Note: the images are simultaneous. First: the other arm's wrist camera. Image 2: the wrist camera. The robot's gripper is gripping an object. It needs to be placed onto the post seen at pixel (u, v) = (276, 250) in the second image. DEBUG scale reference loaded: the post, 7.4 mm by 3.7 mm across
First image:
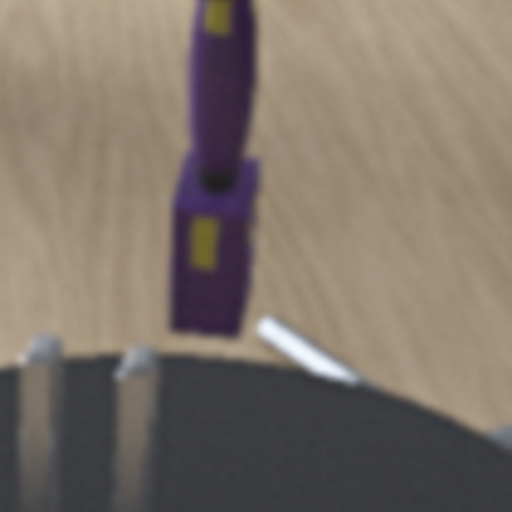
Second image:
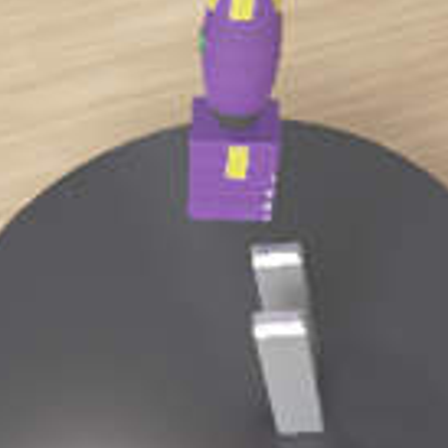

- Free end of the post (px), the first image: (140, 355)
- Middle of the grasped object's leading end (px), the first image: (210, 308)
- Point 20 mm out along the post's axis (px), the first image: (150, 196)
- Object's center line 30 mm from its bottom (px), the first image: (222, 83)
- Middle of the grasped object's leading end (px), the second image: (229, 197)
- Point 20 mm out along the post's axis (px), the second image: (259, 161)
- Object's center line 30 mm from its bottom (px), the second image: (240, 52)
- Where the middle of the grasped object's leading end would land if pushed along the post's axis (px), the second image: (233, 215)
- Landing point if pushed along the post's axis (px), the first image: (208, 340)
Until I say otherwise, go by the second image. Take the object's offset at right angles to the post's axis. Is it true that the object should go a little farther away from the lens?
No
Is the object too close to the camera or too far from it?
Too far
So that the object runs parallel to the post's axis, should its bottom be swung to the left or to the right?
Right
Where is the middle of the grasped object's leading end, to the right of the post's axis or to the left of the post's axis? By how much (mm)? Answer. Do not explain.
Left, 5.3 mm
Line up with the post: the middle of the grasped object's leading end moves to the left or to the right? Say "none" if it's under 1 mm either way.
Right
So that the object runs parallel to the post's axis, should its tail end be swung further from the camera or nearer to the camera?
Further
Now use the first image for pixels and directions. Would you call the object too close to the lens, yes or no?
No
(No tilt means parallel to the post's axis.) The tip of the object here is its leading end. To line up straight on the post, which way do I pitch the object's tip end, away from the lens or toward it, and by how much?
Toward the lens, 11°
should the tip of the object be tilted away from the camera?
no
